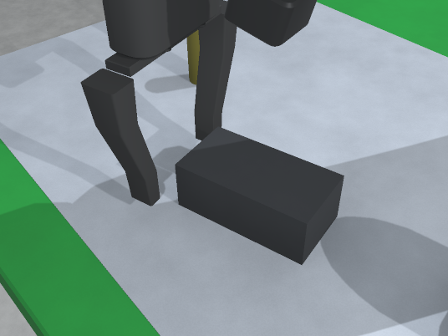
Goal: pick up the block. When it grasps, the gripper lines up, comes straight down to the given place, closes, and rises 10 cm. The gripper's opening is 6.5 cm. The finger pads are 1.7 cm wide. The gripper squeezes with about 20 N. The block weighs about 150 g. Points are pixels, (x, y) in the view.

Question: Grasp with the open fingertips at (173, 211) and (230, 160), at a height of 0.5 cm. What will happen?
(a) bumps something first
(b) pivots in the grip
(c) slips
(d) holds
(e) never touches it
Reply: d
